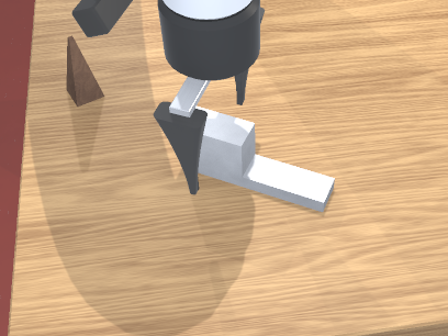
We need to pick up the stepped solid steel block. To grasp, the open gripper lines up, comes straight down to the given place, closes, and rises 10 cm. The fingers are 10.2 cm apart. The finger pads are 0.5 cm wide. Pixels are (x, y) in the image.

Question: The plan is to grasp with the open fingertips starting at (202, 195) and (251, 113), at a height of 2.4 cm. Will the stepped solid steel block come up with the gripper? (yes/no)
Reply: yes
